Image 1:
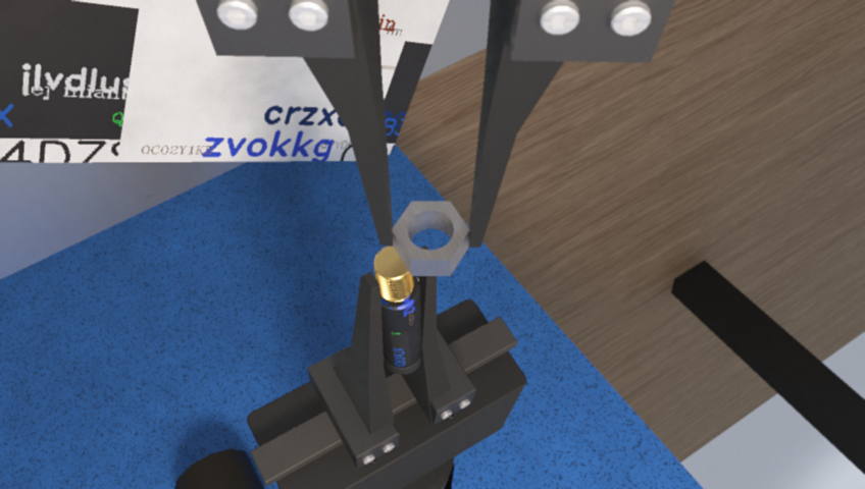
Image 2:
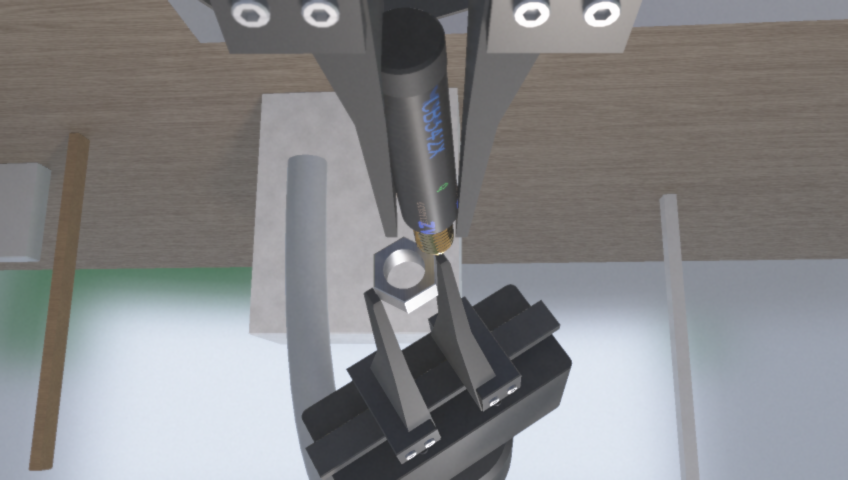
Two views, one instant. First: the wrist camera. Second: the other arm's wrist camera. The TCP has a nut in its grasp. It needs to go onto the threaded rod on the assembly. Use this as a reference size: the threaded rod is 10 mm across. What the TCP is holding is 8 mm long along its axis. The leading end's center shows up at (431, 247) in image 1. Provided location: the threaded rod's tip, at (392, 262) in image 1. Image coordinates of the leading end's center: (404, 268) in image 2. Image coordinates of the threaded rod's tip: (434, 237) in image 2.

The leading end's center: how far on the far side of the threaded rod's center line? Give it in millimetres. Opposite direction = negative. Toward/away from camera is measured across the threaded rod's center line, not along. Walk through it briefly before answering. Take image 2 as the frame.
Image 2: leading end at (404, 268), threaded rod at (434, 237)
Image 1: leading end at (431, 247), threaded rod at (392, 262)
Let g be the gap along the axis, d the offset away from image 2's camera, and s the offset to the right in image 2
s ≈ -9.3 mm
In image 2 it looks 6.6 mm out along the axis: 0.45 g - 0.89 d - 0.05 s = 6.6
In image 1 it looks 2.5 mm out along the axis: 0.44 g + 0.87 d - 0.2 s = 2.5
Solving: g = 7.5 mm, d = -3.1 mm
Answer: -3.1
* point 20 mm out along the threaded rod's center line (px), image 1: (388, 223)
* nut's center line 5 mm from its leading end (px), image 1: (430, 237)
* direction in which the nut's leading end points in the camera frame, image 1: [0.02, 0.50, 0.87]
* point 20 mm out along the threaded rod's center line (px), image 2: (440, 269)
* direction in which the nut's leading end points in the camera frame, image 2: [-0.08, -0.40, -0.91]
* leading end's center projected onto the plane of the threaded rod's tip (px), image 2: (400, 256)
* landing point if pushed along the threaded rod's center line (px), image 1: (431, 261)
